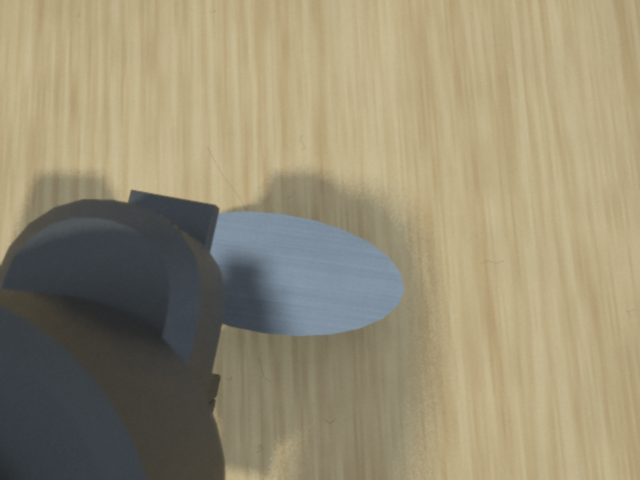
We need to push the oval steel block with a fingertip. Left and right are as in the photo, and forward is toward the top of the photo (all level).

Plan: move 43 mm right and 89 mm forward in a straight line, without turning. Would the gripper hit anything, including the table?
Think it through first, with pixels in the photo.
Path of the gripper's tip: (194, 394) to (300, 183)
Height above the table: 28 mm to 28 mm
After 19 mm, a finger hits the oval steel block at (235, 327).
Answer: Yes
